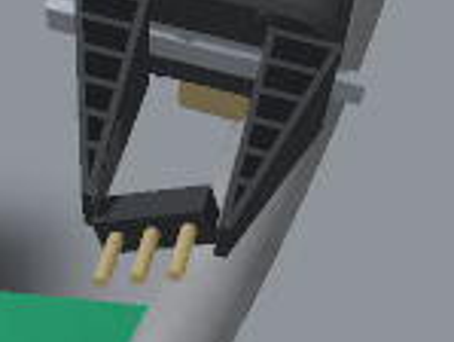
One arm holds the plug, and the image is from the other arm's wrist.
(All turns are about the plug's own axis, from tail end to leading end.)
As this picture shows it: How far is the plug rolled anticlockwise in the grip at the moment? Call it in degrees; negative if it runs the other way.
23

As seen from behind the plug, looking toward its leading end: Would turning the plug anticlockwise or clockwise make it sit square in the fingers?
Anticlockwise

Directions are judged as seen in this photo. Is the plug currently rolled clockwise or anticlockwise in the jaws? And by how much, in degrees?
23 degrees anticlockwise
